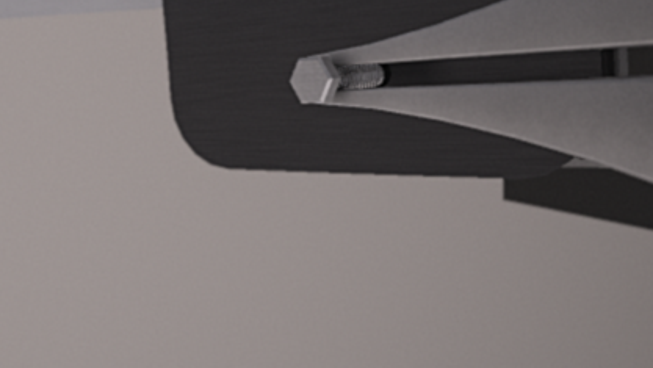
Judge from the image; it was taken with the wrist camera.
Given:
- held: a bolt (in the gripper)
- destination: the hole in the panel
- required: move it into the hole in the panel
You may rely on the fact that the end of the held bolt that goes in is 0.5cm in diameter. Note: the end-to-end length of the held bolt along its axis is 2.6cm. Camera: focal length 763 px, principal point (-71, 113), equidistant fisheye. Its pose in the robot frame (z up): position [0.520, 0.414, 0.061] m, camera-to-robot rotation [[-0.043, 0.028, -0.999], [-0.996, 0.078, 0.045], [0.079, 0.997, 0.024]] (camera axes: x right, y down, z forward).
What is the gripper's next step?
It's lined up and straight, so push it straight in.

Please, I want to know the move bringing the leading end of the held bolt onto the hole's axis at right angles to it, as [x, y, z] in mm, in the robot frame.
[-0.2, 0.1, 0.0]

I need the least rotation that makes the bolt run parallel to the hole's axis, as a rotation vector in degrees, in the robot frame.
[0, 0, 0]

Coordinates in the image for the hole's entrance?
(378, 73)

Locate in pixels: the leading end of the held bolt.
(373, 74)

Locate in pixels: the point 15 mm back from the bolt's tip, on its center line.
(338, 77)

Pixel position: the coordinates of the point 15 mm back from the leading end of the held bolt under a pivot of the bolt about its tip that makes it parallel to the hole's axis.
(338, 77)

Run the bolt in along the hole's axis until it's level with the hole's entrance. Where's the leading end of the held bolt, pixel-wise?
(379, 73)

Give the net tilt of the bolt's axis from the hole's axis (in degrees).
0°
